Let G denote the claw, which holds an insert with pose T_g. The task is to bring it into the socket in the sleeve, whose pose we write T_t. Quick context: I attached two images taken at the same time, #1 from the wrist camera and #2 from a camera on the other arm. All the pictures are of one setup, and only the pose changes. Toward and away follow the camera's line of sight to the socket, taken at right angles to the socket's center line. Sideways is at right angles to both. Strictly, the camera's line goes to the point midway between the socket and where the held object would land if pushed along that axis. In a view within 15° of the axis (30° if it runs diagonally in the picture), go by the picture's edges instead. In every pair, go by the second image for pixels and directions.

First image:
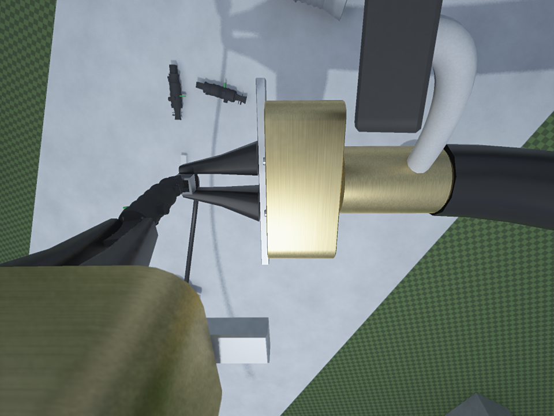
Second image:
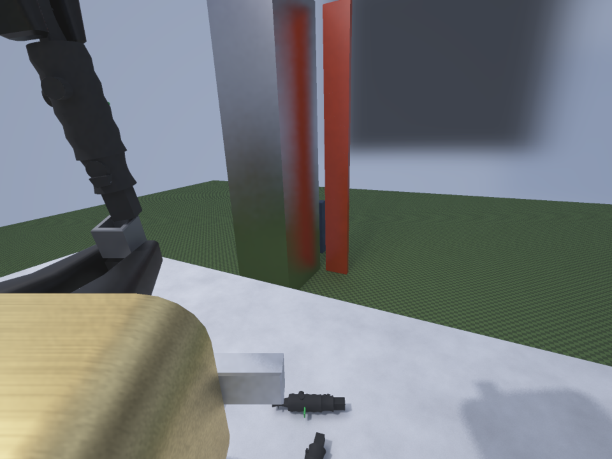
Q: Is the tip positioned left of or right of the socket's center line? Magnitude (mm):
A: right, 4.7 mm
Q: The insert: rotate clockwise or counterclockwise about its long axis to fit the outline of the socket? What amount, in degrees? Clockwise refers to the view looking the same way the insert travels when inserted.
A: clockwise, 10°
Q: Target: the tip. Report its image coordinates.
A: [128, 216]
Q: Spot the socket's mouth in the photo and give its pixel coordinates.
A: [115, 222]
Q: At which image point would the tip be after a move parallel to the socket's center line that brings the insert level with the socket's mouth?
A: [129, 218]

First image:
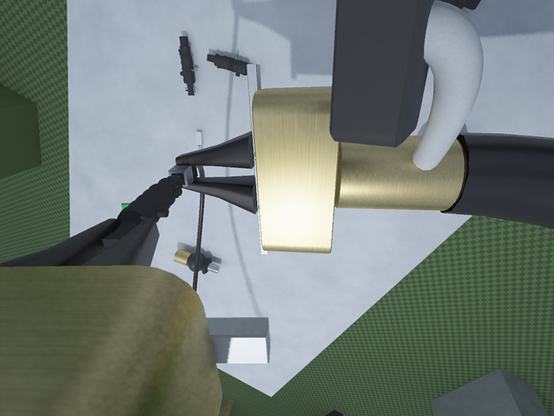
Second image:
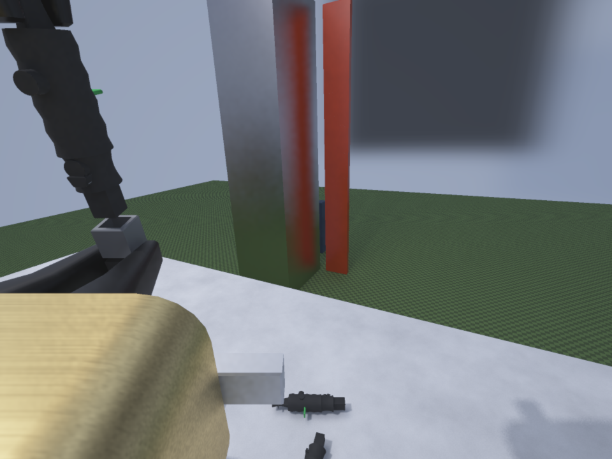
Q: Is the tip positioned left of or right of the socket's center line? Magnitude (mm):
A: 0.0 mm
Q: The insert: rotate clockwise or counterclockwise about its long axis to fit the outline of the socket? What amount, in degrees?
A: 0°
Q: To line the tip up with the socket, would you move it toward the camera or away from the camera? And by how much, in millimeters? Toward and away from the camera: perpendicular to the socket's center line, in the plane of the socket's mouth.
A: 0.0 mm
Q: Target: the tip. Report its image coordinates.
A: [111, 213]
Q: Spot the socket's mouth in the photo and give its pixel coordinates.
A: [115, 222]
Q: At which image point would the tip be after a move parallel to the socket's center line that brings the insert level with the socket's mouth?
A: [115, 222]

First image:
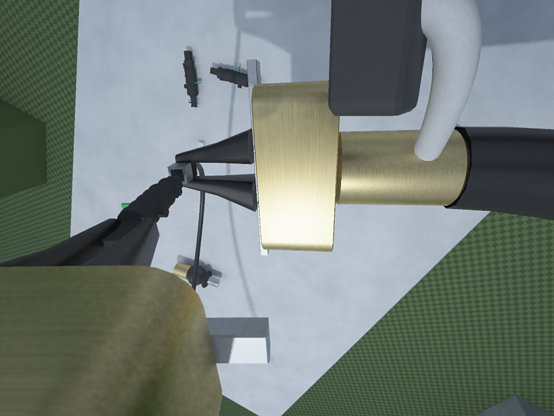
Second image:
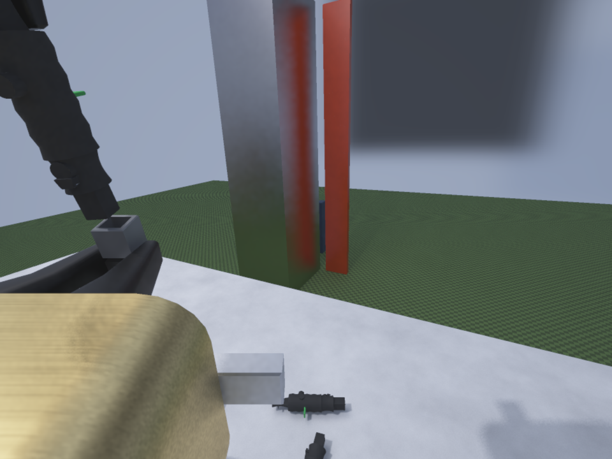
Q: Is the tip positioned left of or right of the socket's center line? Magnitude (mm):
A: left, 2.3 mm
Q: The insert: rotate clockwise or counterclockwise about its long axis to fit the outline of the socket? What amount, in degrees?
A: 0°
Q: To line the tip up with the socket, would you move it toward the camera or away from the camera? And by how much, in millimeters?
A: toward, 1.9 mm
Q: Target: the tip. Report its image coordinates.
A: [104, 214]
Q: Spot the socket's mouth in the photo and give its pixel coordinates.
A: [115, 222]
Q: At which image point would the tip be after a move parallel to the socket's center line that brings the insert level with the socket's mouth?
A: [107, 222]

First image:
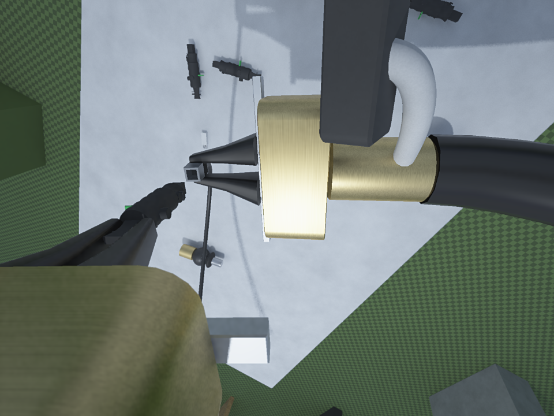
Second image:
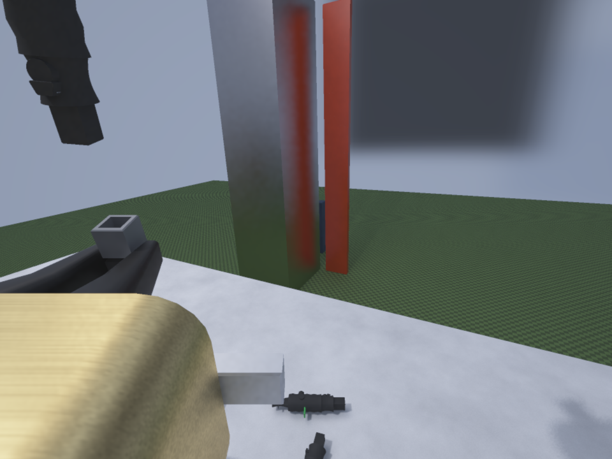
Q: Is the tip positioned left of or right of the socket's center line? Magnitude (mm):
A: right, 0.3 mm
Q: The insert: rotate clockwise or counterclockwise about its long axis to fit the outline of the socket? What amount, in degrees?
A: 0°
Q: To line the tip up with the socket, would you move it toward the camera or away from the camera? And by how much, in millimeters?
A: away, 2.4 mm
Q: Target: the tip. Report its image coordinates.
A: [83, 141]
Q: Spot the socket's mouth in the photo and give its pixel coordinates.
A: [115, 222]
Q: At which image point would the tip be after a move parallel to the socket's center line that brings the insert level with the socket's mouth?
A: [117, 224]

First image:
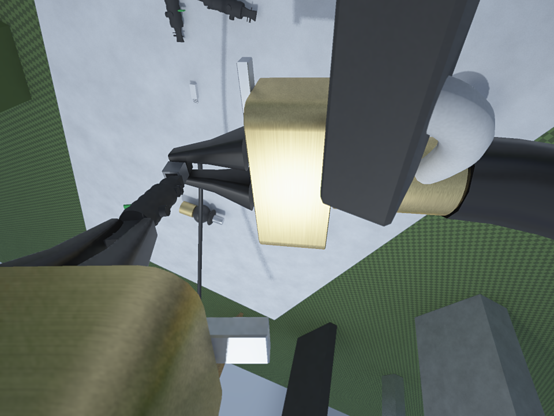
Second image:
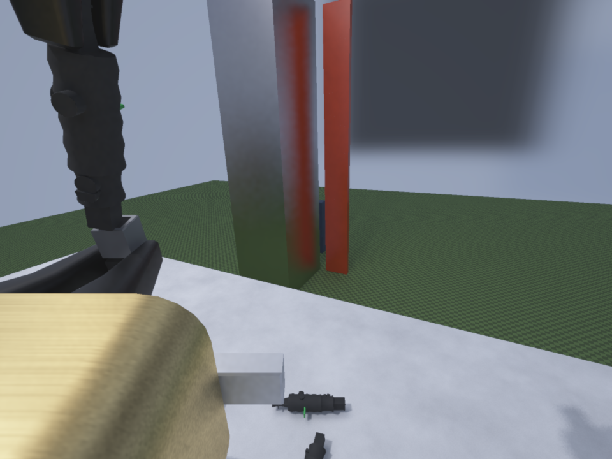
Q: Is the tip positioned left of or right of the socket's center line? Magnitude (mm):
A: left, 2.8 mm
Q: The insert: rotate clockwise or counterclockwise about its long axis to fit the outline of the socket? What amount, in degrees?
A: clockwise, 3°
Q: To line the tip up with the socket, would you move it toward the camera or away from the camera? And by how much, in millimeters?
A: away, 1.9 mm
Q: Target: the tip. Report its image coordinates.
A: [106, 223]
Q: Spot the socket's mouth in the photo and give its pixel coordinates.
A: [115, 222]
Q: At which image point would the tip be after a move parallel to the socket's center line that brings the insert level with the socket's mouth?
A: [107, 226]

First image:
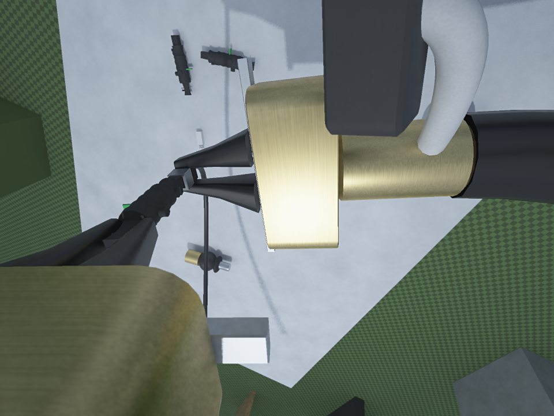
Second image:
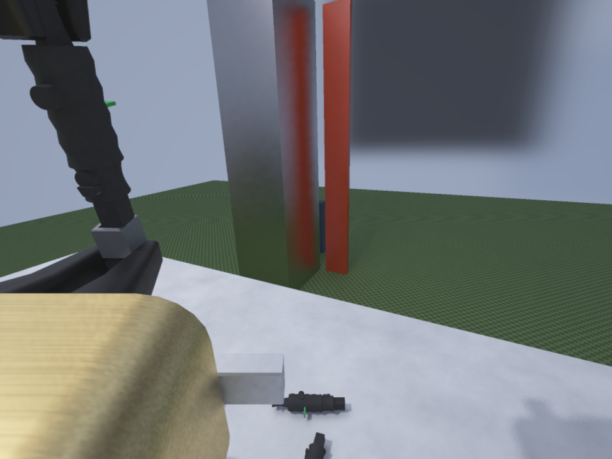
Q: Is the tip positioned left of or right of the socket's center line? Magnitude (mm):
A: right, 1.2 mm
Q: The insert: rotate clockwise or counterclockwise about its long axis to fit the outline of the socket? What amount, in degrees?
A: counterclockwise, 2°
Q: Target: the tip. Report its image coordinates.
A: [118, 221]
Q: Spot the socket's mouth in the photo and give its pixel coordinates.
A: [115, 222]
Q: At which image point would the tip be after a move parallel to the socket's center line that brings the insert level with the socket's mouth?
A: [119, 222]
